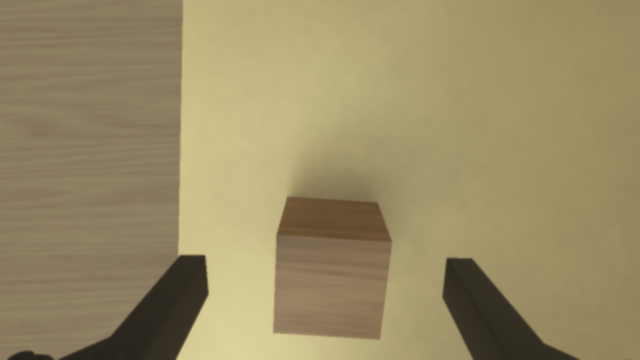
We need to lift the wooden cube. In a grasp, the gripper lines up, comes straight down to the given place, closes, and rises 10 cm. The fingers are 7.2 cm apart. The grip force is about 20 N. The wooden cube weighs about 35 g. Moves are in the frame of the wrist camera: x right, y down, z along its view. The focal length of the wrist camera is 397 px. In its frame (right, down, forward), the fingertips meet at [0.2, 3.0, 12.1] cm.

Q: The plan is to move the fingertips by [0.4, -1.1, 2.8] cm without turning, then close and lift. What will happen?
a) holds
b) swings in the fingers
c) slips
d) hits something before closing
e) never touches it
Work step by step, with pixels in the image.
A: Open fingertips: [238, 227] and [430, 229]
Their height above the table: 2.2 cm
Way in: clear.
The fingers overlap it by 1.6 cm from their tips.
Width at the pads: 3.8 cm
Once gripped, the pads press on it head-on.
Weight: about 35 g
Center of mass: [329, 262], 1.7 cm horizontally from the middle of where it's gripped
The pads can hold that.
Answer: a

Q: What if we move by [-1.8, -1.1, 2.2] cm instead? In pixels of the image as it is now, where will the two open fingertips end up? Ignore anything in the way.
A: [176, 231] and [375, 233]

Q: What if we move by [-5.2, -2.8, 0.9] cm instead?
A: [58, 182] and [276, 184]
